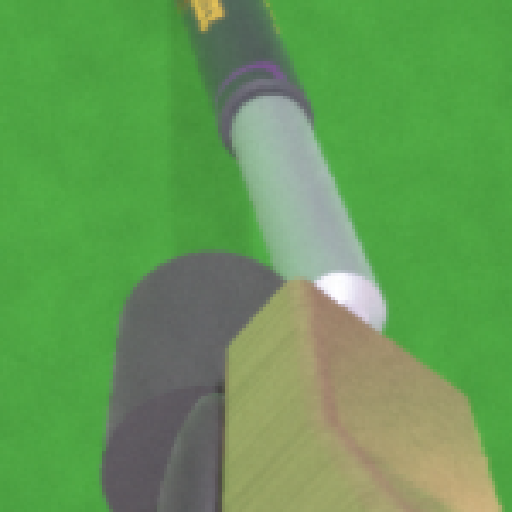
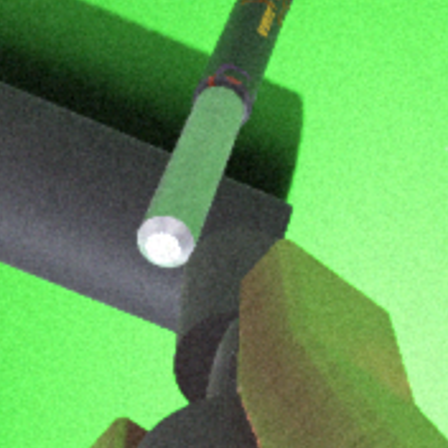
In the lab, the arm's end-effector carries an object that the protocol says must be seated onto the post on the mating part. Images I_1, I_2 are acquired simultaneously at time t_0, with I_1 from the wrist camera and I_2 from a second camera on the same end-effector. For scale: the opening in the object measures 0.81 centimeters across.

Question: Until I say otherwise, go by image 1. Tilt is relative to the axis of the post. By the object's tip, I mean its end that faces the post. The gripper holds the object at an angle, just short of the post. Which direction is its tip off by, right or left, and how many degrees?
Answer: Right, 8 degrees

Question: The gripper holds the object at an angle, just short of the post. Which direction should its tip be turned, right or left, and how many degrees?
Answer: Left, 8 degrees

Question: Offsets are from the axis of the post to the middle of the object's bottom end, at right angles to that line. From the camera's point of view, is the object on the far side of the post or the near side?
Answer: The near side

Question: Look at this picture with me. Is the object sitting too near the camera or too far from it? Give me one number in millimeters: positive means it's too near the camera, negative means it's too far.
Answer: +4.6 mm

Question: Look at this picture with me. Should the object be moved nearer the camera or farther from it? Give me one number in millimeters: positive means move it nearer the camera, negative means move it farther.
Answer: -4.6 mm

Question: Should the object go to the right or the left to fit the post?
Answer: It should go to the right.

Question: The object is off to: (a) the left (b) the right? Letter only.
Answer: a

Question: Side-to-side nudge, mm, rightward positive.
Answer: 9.8 mm
